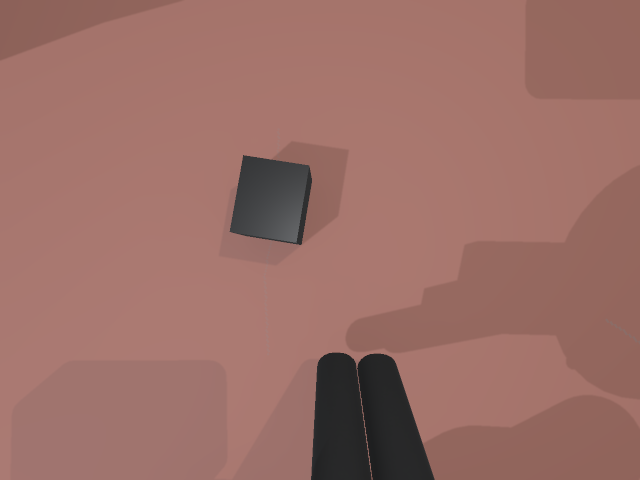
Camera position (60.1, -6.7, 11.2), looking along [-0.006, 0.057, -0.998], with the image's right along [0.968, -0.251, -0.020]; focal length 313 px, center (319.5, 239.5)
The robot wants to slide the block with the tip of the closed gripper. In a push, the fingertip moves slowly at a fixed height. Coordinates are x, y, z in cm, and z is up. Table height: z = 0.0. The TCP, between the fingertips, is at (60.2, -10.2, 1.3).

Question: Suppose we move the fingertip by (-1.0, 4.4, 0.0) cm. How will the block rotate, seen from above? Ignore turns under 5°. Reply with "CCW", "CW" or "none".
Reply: none

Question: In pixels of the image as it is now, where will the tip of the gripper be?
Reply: (291, 236)

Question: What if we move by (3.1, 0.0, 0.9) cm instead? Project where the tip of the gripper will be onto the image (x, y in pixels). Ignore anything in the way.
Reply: (467, 350)

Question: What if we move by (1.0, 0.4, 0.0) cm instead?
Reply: (384, 346)
